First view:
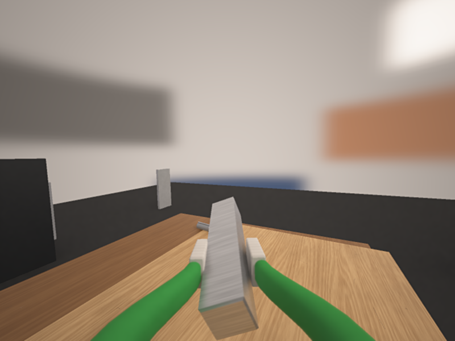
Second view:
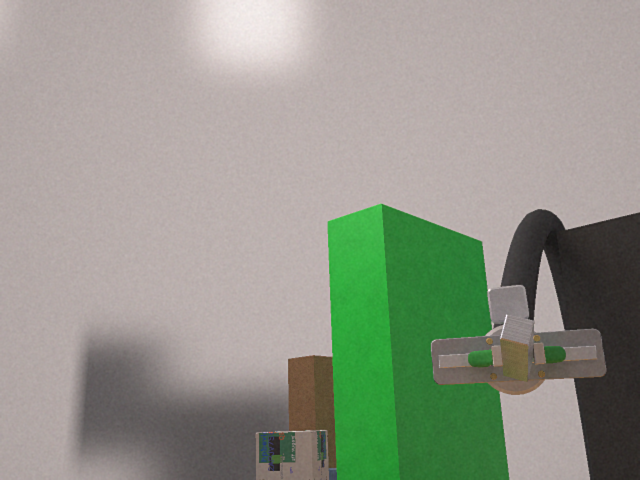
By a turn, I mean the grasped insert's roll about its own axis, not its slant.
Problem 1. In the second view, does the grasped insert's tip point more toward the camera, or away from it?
toward
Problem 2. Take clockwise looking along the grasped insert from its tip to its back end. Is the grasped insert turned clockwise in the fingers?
yes
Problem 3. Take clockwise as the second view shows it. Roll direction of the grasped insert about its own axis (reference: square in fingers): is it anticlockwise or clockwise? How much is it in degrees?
clockwise, 20°
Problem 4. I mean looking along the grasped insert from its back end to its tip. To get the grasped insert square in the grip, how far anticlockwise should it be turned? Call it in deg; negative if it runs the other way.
-20
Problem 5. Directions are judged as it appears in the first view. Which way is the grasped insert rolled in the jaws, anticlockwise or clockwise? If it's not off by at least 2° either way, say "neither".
anticlockwise
